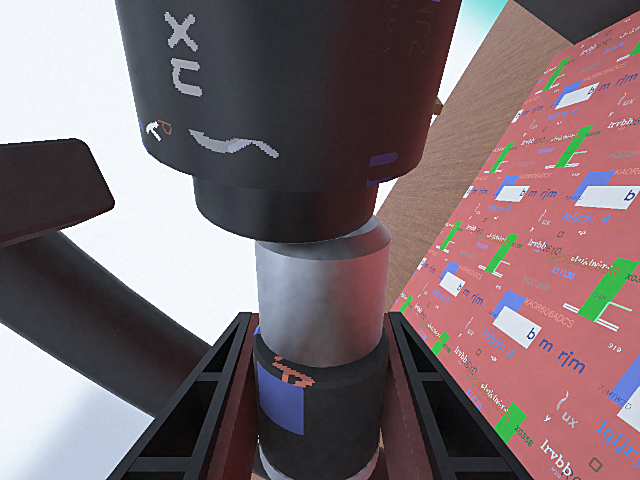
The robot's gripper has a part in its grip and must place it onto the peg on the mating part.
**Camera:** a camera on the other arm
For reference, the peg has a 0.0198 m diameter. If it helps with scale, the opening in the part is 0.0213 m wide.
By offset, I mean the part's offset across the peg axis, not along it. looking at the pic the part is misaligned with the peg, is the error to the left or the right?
to the left
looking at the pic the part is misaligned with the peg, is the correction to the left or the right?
to the right
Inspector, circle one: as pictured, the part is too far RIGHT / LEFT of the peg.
Left
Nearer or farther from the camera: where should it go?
nearer
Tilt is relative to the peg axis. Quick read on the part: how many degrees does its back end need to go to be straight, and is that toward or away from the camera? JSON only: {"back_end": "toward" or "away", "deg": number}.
{"back_end": "away", "deg": 11}
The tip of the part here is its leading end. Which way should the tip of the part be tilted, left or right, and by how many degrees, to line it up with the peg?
Right, 4 degrees
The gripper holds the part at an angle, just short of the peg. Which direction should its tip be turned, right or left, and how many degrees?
Right, 4 degrees
